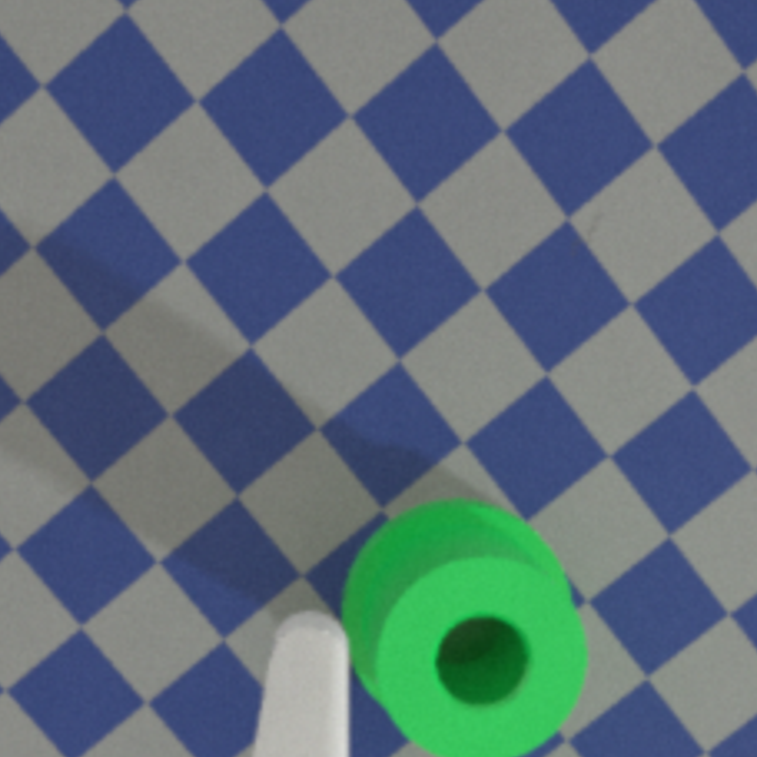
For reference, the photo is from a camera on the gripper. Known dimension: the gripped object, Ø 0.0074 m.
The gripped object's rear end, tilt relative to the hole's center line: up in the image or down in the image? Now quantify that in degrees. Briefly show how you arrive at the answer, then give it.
Leading end at (310, 646)
30 mm back along its center line: (303, 716)
If it were straight, that would be at (325, 718)
The difference has a component of 1.5 px up in the image
At about 11.35 px/mm, that's 1.5 / 11.35 = 0.1 mm
Its rear end leans asin(0.1 / 30) = 0° that way
=> 0°

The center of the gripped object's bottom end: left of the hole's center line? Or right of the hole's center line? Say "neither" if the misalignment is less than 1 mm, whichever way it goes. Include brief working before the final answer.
Leading end at (310, 646), hole at (481, 662)
Gap along the axis ≈ 13.1 mm
Pushed straight in, it lands at (304, 621)
Its miss has a component of 178.3 px left
Scale that way ≈ 9.53 px/mm
Offset = 178.3 / 9.53 = 18.7 mm
=> Left

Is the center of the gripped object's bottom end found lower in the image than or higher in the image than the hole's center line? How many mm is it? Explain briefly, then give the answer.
Leading end at (310, 646), hole at (481, 662)
Gap along the axis ≈ 13.1 mm
Pushed straight in, it lands at (304, 621)
Its miss has a component of 41.1 px up in the image
Scale that way ≈ 9.42 px/mm
Offset = 41.1 / 9.42 = 4.4 mm
=> Higher, 4.4 mm

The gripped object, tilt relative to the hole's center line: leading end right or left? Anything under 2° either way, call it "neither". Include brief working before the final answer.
Leading end at (310, 646)
30 mm back along its center line: (303, 716)
If it were straight, that would be at (325, 718)
The difference has a component of 21.9 px left
At about 11.62 px/mm, that's 21.9 / 11.62 = 1.9 mm
Its rear end leans asin(1.9 / 30) = 4° that way, so its leading end points right
=> Right

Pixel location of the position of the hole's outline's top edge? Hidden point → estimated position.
(483, 616)

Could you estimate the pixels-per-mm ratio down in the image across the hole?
9.4

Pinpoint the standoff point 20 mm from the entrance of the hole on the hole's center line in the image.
(506, 705)

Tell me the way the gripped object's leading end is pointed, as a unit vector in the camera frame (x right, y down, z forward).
[0.06, -0.32, 0.94]
